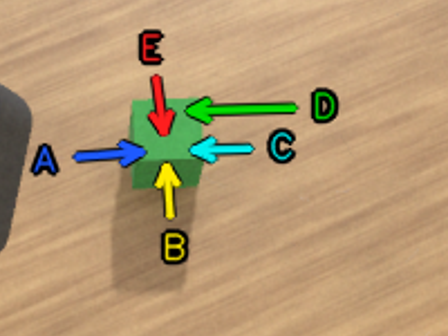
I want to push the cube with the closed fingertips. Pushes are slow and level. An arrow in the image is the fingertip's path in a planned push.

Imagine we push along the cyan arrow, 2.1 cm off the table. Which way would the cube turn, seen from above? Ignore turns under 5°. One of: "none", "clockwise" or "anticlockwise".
clockwise
